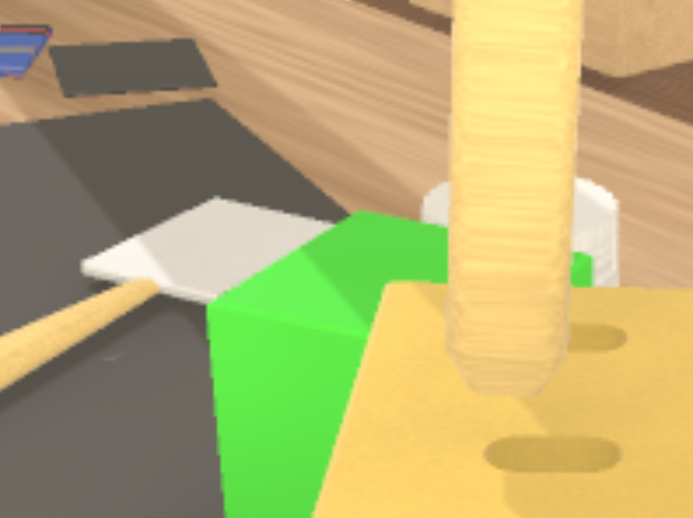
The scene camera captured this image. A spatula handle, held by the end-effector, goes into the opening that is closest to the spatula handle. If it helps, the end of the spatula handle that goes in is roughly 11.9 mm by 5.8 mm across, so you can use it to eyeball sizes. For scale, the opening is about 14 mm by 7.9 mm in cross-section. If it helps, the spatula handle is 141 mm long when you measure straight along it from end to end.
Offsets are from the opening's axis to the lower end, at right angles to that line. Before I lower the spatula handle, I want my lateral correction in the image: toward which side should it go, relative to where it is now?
The right.

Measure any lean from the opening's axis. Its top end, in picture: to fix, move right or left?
left

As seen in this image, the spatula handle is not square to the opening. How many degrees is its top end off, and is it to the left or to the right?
2.6 degrees, to the right

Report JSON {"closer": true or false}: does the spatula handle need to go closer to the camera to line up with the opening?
{"closer": true}

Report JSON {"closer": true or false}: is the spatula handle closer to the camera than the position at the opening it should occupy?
{"closer": false}
